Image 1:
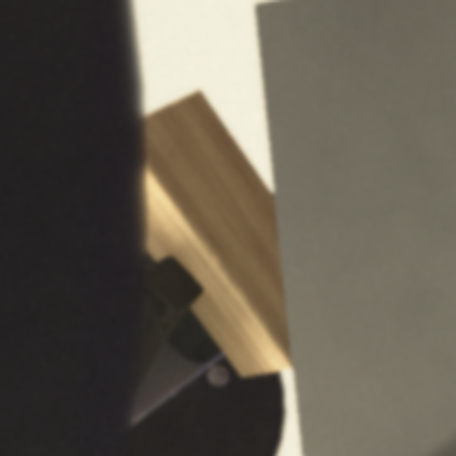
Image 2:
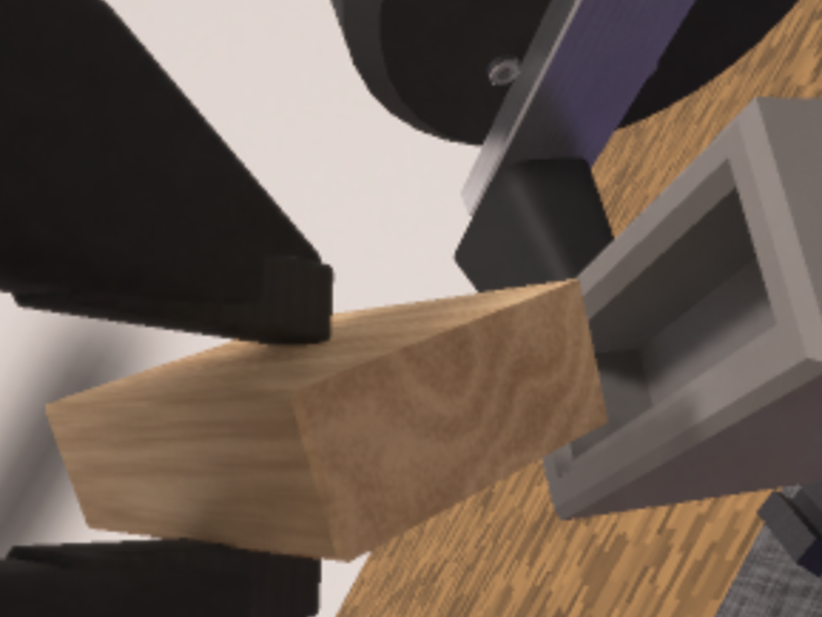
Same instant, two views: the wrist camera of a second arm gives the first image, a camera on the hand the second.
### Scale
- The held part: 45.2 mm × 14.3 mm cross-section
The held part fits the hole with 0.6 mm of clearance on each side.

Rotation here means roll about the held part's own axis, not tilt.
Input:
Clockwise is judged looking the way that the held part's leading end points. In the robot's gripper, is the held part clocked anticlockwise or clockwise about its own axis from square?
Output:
anticlockwise
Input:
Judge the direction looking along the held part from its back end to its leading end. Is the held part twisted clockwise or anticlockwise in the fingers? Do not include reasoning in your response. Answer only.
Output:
anticlockwise
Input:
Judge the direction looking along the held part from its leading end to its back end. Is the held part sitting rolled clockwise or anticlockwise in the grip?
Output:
clockwise
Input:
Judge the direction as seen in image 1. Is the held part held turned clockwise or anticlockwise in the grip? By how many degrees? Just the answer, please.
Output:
1.8° clockwise
